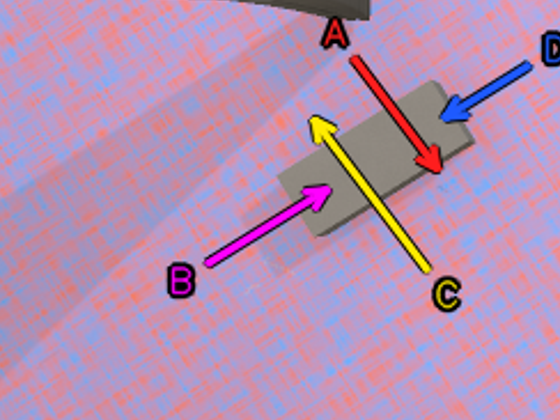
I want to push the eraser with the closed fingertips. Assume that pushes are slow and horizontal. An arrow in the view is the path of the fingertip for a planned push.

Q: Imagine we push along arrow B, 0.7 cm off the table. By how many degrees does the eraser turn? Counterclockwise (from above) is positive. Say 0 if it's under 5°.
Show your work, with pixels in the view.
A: The push goes from (208, 263) to (326, 190).
In the view, it goes mostly right.
The center of mass is at (378, 158).
The push's line passes through the center of mass.
Pushing right, through the center of mass, slides it with almost no turn.
Answer: 0
